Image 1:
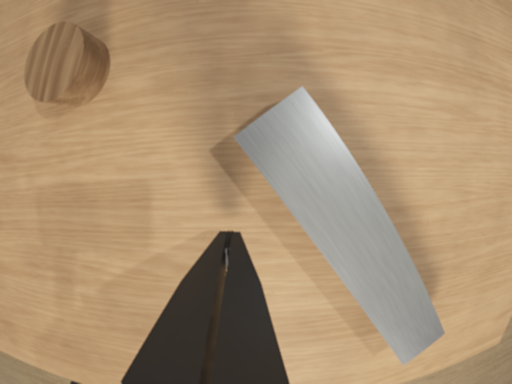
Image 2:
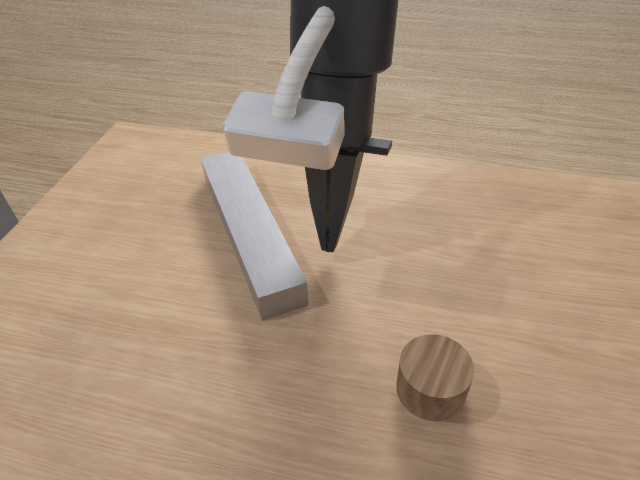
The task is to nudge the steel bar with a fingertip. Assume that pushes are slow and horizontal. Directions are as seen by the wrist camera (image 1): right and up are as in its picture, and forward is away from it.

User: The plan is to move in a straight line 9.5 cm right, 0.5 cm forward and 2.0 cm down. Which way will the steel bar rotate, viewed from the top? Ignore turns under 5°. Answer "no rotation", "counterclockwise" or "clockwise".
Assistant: no rotation

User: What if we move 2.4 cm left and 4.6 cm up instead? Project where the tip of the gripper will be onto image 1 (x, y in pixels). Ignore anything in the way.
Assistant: [188, 158]
